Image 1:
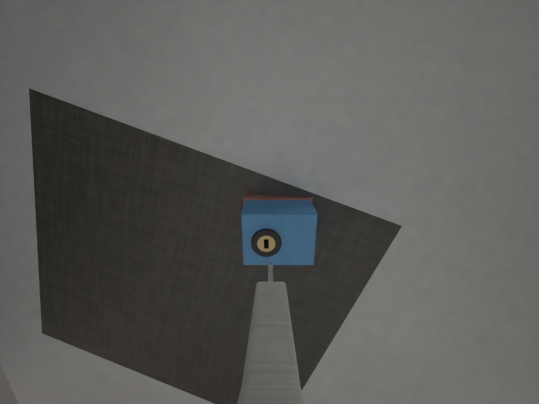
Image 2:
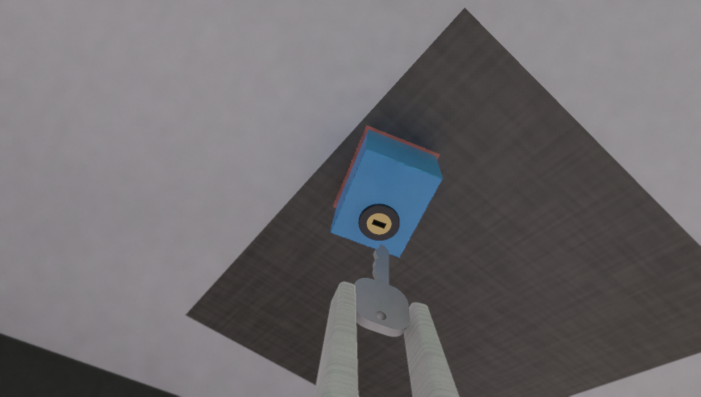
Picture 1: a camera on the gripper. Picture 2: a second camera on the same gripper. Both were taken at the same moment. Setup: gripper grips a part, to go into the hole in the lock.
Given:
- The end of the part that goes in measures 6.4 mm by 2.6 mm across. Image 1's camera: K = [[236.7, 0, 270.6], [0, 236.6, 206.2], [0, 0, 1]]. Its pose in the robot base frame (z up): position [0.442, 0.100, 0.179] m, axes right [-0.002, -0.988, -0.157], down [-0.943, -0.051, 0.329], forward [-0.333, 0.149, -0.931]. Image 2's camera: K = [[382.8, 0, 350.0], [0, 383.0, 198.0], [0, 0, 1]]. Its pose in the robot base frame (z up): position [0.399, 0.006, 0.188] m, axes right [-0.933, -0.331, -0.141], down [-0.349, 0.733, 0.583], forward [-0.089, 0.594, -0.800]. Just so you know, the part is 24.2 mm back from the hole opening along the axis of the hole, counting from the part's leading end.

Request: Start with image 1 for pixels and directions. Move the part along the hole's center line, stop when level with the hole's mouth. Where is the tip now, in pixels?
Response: (270, 244)
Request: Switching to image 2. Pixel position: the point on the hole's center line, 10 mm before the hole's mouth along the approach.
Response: (378, 234)
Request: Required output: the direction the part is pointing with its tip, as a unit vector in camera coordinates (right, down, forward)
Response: [0.09, -0.46, 0.88]
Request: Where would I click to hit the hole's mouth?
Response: (379, 223)
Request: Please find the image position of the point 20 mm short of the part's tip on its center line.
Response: (380, 275)
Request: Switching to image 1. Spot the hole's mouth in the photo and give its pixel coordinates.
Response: (266, 243)
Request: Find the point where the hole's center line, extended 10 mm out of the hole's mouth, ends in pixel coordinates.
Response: (266, 251)
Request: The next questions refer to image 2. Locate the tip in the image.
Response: (381, 247)
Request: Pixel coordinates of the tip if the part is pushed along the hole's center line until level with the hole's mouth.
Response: (381, 219)
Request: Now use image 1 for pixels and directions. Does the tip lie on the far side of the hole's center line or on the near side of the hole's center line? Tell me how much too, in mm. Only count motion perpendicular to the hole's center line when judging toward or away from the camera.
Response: 0.3 mm to the far side
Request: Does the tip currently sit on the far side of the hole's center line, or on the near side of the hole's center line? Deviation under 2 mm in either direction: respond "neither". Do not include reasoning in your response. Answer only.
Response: neither
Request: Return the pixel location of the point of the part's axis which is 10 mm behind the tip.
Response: (270, 274)
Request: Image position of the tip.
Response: (270, 264)
